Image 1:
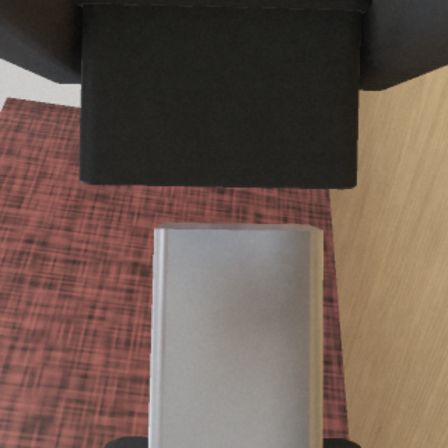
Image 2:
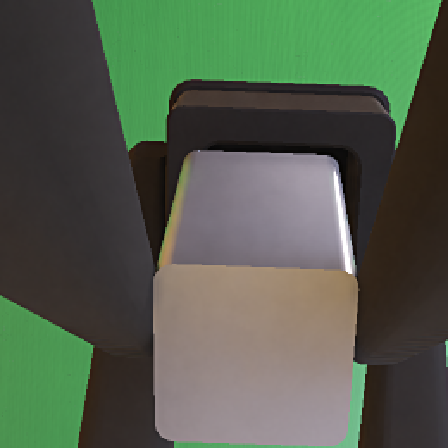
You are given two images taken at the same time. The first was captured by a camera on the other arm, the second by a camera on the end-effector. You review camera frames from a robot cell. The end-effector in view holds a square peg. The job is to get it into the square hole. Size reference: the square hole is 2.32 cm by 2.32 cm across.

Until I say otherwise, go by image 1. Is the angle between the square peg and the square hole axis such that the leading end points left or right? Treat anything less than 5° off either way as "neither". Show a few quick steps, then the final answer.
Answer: Leading end at (237, 226)
20 mm back along its center line: (235, 374)
If it were straight, that would be at (234, 369)
The difference has a component of 0.8 px right
At about 7.22 px/mm, that's 0.8 / 7.22 = 0.1 mm
Its tail end leans asin(0.1 / 20) = 0° that way
=> neither

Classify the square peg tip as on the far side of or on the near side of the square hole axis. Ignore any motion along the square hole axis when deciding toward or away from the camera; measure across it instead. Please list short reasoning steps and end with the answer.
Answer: Image 1: leading end at (237, 226), square hole at (218, 171)
Image 2: leading end at (259, 226), square hole at (277, 223)
Let g be the gap along the axis, d the offset away from image 1's camera, and s the offset to the right in image 1
s ≈ 2.8 mm
In image 1 it looks 7.6 mm out along the axis: 0.99 g - 0.11 d = 7.6
In image 2 it looks 0.4 mm out along the axis: 0.22 g - 0.97 d - 0.07 s = 0.4
Solving: g = 7.8 mm, d = 1.2 mm
=> Far side

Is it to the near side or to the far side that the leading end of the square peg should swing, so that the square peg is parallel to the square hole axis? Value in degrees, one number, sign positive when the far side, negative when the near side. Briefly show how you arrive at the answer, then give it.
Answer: Leading end at (237, 226)
20 mm back along its center line: (235, 374)
If it were straight, that would be at (234, 369)
The difference has a component of 6.3 px to the near side
At about 2.43 px/mm, that's 6.3 / 2.43 = 2.6 mm
Its tail end leans asin(2.6 / 20) = 7° that way, so its leading end points to the far side
=> -7

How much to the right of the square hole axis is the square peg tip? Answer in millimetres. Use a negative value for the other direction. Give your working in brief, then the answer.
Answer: Leading end at (237, 226), square hole at (218, 171)
Gap along the axis ≈ 7.8 mm
Pushed straight in, it lands at (238, 171)
Its miss has a component of 20.0 px right
Scale that way ≈ 7.18 px/mm
Offset = 20.0 / 7.18 = 2.8 mm
=> 2.8

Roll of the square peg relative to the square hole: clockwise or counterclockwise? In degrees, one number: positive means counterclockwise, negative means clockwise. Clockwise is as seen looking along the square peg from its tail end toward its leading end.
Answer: 0
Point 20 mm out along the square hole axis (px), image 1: (215, 316)
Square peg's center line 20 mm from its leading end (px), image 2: (257, 281)
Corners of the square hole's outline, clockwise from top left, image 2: (202, 143), (359, 149), (349, 299), (200, 294)
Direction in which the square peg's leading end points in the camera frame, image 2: [0.00, -0.45, 0.89]
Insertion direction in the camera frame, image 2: [-0.01, -0.33, 0.94]
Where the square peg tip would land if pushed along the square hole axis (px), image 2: (259, 215)

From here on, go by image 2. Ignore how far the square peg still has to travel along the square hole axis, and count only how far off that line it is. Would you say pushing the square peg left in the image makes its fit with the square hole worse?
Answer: Yes

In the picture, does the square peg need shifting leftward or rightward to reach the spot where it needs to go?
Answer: It needs shifting rightward.
